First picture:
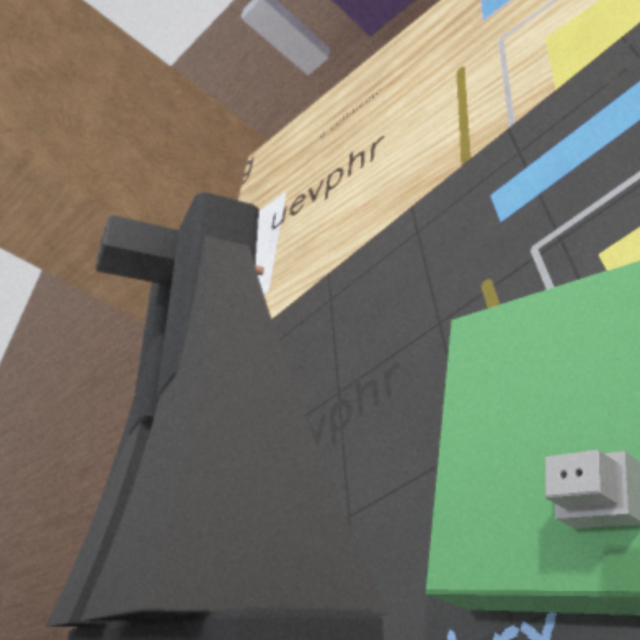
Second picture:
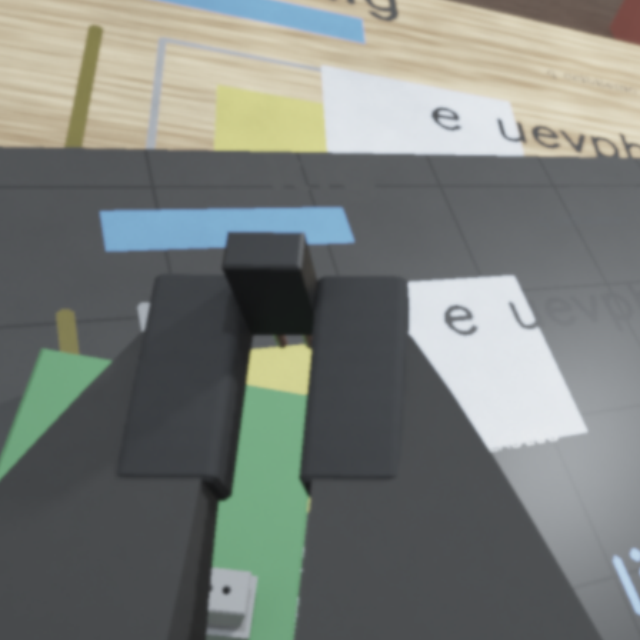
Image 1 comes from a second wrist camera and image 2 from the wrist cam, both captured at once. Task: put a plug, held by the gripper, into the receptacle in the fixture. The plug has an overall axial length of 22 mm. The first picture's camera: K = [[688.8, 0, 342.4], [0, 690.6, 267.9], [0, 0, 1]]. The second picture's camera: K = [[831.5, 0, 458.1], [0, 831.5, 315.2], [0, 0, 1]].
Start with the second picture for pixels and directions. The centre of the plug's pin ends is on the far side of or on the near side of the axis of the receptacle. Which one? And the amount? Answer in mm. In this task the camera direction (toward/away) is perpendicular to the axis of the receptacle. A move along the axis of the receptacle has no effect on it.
0.6 mm to the far side
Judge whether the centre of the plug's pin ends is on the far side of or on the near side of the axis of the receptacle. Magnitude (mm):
0.6 mm to the far side
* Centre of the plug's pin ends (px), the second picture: [296, 344]
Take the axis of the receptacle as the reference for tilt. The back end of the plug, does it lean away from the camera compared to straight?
No
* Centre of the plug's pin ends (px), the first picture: [259, 276]
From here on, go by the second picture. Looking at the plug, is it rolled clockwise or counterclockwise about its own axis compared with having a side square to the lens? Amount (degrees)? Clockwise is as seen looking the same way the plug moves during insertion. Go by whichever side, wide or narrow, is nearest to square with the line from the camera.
22 degrees clockwise
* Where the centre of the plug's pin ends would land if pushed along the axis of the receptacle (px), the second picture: [217, 586]
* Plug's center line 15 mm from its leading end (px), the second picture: [275, 283]
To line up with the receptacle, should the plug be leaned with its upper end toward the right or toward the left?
Its upper end should be leaned toward the right.
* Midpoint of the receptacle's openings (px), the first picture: [570, 473]
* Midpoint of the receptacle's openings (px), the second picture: [217, 589]
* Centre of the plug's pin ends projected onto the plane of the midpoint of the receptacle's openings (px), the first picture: [570, 470]
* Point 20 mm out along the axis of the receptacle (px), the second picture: [230, 549]
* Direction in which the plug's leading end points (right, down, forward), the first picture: [0.90, 0.20, 0.38]
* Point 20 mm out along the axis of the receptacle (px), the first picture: [514, 438]
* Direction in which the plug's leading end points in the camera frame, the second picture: [-0.02, 0.47, 0.88]
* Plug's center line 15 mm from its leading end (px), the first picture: [154, 254]
